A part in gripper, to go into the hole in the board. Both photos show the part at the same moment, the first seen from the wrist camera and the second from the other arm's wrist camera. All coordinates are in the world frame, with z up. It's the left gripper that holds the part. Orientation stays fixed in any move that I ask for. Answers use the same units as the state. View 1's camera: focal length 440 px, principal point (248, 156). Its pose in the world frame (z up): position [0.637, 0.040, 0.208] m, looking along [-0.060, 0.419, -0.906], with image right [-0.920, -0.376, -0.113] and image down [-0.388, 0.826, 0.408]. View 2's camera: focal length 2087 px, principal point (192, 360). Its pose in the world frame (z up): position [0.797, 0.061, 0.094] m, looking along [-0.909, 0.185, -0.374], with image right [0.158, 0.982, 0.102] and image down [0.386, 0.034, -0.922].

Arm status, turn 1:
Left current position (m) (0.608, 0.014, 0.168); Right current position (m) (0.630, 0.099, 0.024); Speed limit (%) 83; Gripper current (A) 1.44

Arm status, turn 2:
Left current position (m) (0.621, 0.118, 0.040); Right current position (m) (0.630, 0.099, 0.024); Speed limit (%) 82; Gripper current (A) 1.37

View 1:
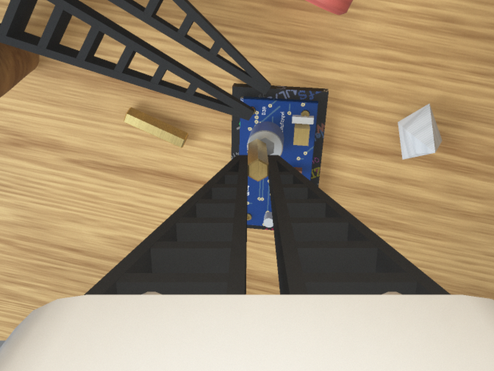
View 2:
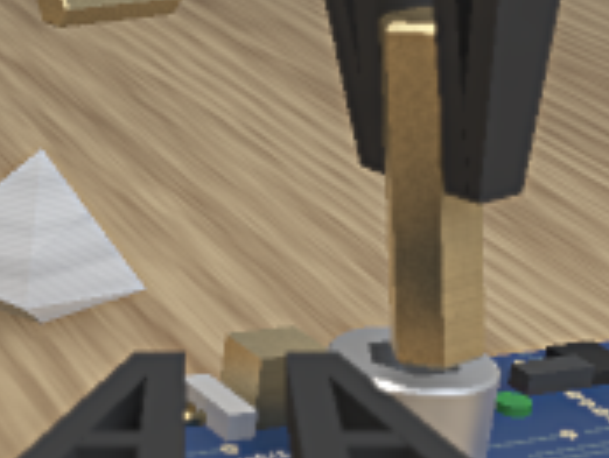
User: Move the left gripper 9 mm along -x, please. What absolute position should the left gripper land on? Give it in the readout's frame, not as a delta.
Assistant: (0.612, 0.118, 0.040)

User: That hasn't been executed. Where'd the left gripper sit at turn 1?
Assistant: (0.608, 0.014, 0.168)

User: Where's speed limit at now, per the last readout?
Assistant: 82%

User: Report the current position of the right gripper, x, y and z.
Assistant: (0.630, 0.099, 0.024)
